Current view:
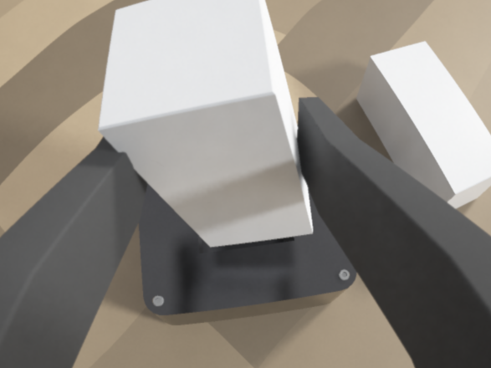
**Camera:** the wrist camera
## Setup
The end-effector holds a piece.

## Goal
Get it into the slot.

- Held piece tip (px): [257, 193]
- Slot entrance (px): [240, 203]
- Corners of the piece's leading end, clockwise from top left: [208, 158], [300, 142], [313, 233], [210, 247]
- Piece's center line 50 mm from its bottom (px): [217, 113]
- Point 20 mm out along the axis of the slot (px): [240, 181]
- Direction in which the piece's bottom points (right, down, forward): [0.30, 0.45, 0.84]
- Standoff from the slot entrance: 1.83 cm
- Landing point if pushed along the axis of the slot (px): [255, 212]
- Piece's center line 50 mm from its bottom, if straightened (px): [263, 111]
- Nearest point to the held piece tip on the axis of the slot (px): [240, 183]
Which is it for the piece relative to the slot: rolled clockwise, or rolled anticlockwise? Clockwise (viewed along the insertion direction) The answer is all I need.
Clockwise
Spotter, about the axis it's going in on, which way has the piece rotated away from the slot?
Clockwise
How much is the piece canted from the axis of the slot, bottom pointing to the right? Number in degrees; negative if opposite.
13
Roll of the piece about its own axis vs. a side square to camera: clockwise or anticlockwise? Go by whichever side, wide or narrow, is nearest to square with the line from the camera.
Clockwise
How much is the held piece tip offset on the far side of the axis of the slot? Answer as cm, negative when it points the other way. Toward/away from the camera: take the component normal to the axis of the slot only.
-0.36
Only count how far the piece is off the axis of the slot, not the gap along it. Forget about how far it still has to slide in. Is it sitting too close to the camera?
Yes
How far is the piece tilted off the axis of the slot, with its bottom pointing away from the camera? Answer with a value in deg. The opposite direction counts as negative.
0
